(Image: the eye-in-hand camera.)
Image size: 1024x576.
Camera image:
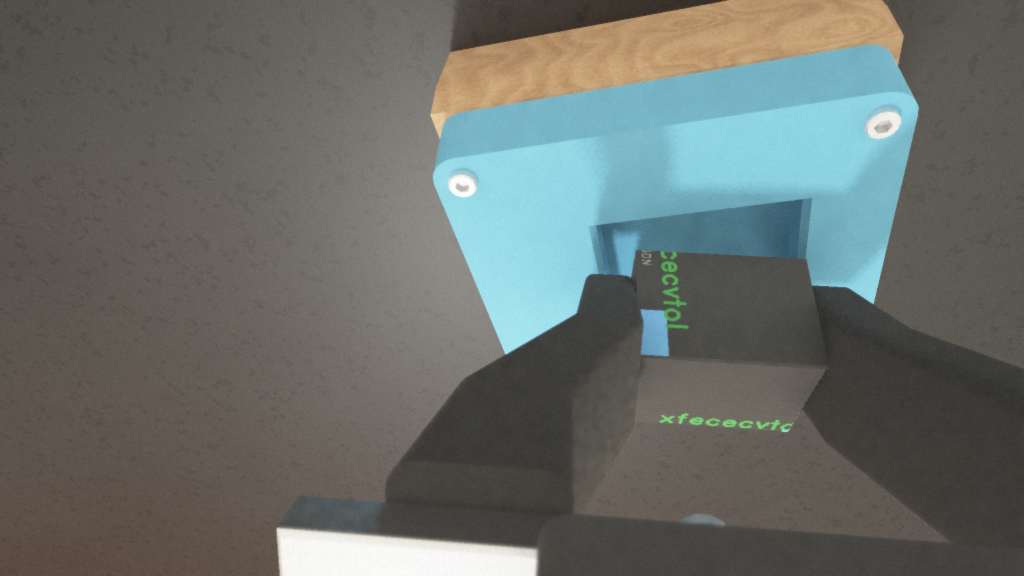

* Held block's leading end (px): (707, 291)
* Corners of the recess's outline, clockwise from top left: (596, 229), (804, 203), (793, 306), (615, 323)
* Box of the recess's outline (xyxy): [596, 203, 804, 323]
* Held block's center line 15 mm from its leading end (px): (714, 353)
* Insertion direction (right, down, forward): [0.05, -0.77, 0.64]
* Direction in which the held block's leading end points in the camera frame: [0.09, -0.79, 0.61]
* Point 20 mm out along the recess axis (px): (712, 350)
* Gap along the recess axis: 3.2 mm
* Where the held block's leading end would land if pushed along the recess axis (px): (705, 279)
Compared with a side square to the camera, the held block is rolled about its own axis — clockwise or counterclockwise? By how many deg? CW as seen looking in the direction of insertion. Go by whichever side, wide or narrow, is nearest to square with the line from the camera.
14° clockwise
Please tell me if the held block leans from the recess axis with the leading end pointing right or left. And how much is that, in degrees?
2° right
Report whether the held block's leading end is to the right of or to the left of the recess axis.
Right
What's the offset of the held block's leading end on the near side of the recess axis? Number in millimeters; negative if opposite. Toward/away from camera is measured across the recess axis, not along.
-3.3
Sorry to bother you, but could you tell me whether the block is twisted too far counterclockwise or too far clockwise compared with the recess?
Clockwise
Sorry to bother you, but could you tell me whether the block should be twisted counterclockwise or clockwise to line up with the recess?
Counterclockwise
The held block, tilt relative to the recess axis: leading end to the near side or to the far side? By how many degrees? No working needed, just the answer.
2° to the near side
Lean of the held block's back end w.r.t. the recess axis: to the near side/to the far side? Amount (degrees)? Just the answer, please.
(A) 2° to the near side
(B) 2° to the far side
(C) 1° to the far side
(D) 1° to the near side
B
